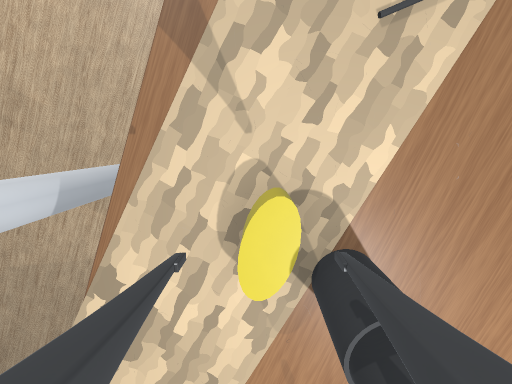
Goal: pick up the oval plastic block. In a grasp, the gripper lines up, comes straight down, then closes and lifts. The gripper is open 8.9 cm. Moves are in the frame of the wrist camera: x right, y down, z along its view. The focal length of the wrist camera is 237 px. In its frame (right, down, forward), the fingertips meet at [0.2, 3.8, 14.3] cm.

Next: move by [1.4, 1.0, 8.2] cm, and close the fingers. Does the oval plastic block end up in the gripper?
Yes
